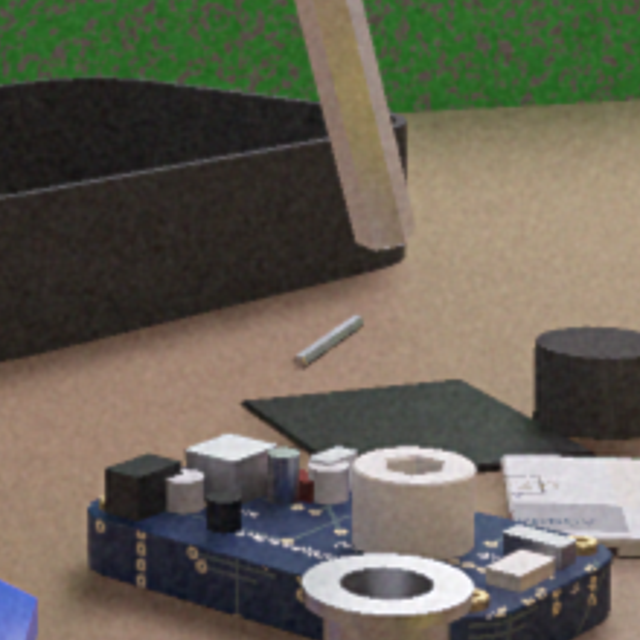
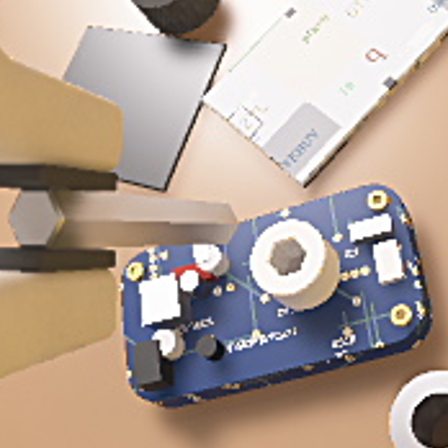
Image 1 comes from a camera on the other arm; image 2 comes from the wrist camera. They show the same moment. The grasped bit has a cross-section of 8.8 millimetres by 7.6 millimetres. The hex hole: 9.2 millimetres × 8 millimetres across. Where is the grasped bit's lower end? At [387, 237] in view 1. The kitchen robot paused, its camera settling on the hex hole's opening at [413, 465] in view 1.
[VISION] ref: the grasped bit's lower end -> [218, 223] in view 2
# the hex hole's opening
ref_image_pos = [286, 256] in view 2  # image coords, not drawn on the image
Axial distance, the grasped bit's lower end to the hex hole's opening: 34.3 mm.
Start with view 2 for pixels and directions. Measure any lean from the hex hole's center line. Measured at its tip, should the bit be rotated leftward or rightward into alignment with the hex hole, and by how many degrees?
Rightward, 2°
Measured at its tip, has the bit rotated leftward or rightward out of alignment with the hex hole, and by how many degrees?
Leftward, 2°
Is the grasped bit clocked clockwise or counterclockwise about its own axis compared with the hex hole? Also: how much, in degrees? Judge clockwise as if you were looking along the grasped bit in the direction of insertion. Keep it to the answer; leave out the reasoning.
17 degrees clockwise
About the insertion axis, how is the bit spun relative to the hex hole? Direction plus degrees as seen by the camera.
CW 17°
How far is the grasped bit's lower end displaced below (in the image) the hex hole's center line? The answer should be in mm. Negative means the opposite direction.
5
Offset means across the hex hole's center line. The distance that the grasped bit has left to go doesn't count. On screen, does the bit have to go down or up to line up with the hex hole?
Up
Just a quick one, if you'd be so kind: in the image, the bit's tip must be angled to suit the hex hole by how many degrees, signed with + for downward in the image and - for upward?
+21°
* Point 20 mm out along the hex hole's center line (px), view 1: [415, 331]
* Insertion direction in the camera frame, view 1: [0.00, 0.99, 0.15]
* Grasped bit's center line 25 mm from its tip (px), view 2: [163, 221]
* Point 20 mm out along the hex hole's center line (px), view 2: [252, 224]
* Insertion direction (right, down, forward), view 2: [0.30, 0.36, 0.88]
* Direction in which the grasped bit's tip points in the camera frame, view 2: [0.24, 0.01, 0.97]
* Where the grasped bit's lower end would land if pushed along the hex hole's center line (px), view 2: [282, 279]
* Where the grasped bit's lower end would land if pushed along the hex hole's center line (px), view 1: [384, 470]
